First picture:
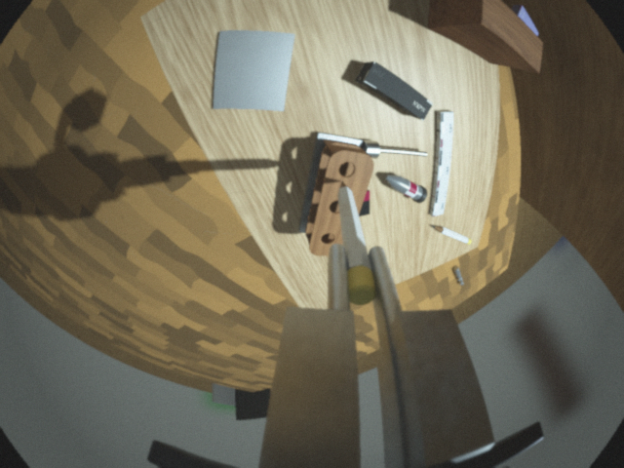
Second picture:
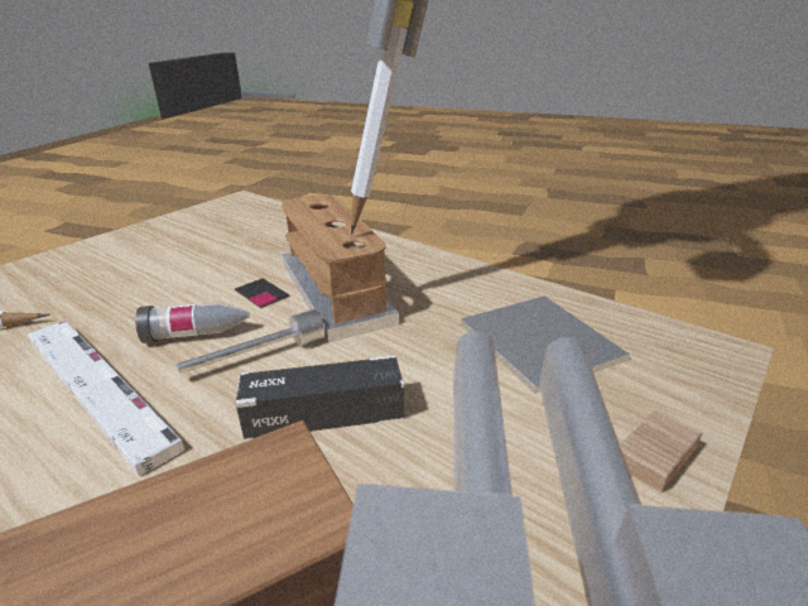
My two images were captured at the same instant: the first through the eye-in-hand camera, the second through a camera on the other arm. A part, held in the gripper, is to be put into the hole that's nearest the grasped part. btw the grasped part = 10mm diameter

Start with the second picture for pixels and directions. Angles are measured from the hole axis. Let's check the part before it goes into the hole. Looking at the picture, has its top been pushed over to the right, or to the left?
Right
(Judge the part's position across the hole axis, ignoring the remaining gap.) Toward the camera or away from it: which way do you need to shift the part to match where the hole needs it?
Toward
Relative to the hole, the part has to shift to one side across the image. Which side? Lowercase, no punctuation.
right
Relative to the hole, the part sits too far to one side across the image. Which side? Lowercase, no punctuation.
left
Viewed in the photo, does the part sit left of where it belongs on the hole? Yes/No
Yes
